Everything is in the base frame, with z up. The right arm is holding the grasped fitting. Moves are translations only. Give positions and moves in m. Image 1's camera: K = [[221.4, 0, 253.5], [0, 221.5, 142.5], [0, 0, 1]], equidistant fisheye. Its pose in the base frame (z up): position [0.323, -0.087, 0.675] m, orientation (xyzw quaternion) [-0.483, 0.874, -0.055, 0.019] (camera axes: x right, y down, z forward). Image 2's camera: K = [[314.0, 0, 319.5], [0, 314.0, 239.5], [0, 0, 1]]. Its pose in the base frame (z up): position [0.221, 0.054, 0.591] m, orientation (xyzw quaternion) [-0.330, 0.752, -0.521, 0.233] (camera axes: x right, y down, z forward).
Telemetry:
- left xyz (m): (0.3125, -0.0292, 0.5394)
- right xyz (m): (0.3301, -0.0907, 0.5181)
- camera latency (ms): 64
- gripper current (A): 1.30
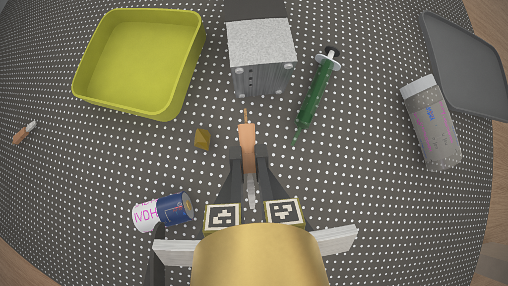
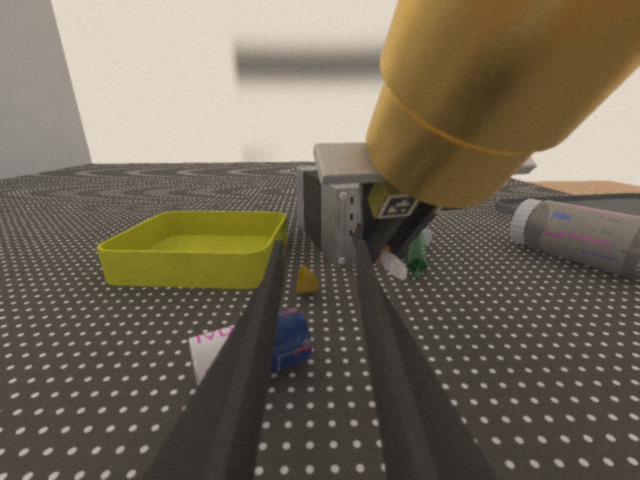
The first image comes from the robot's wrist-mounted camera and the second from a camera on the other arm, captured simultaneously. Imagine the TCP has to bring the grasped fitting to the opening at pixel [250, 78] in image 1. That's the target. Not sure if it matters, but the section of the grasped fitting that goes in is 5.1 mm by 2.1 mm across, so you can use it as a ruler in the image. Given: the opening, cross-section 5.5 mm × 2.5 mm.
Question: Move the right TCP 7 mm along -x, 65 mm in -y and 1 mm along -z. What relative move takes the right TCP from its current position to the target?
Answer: (-0.0070, -0.0650, -0.0010)
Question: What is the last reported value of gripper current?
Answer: 1.30 A
